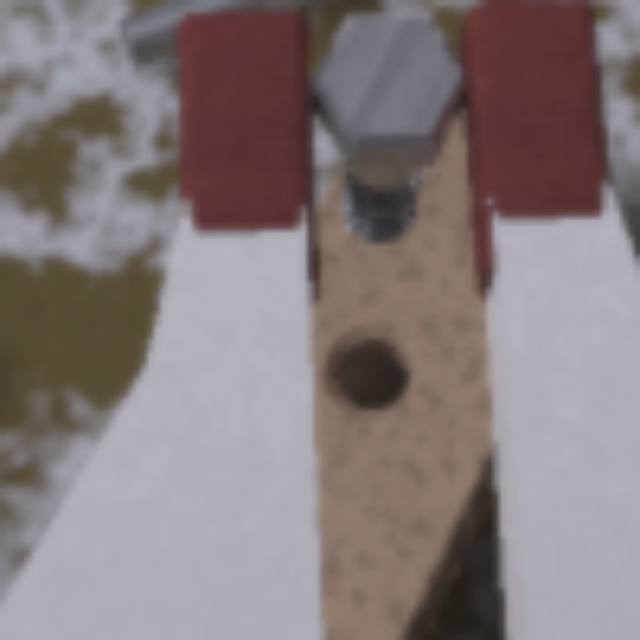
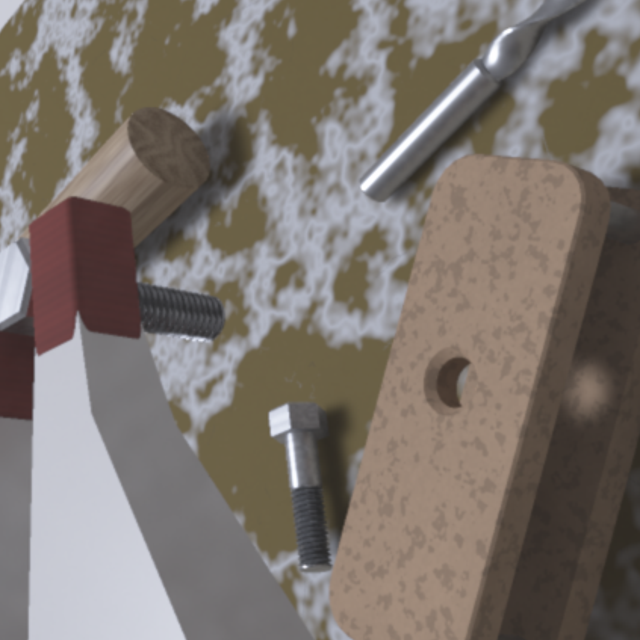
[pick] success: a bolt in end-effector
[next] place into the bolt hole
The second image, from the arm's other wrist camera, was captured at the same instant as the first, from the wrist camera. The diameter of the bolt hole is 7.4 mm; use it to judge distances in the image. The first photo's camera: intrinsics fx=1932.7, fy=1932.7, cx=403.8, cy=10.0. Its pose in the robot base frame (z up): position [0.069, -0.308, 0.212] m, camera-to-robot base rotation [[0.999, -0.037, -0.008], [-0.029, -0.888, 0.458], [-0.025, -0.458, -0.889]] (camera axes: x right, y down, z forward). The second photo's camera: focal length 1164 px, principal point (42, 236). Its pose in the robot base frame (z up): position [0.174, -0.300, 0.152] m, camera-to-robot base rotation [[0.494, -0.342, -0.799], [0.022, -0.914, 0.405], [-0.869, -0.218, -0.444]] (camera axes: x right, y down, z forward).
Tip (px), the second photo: (210, 319)
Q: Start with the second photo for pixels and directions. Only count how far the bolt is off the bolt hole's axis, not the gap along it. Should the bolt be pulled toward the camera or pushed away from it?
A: pushed
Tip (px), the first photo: (379, 210)
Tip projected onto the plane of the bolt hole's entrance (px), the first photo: (394, 370)
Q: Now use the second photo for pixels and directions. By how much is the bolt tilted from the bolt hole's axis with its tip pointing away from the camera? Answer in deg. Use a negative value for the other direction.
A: 5
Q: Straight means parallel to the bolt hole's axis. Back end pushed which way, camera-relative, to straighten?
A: Away from the camera.
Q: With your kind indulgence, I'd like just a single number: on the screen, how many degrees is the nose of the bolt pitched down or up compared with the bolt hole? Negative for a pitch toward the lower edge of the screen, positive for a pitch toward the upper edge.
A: +2°
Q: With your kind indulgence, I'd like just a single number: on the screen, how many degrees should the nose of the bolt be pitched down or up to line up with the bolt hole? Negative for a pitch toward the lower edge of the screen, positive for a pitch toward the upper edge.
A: -2°
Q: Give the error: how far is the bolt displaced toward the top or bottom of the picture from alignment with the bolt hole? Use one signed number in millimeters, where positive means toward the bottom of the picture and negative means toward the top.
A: -0.9 mm
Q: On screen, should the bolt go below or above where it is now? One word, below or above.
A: below
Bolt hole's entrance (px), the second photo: (450, 380)
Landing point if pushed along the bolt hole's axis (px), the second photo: (462, 377)
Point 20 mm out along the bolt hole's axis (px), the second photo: (344, 356)
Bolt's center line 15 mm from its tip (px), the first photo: (384, 149)
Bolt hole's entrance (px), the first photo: (373, 371)
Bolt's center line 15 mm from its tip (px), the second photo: (113, 302)
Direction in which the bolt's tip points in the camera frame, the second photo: [0.84, 0.17, 0.52]
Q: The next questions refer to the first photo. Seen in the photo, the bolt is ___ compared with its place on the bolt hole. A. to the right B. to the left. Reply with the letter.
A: A
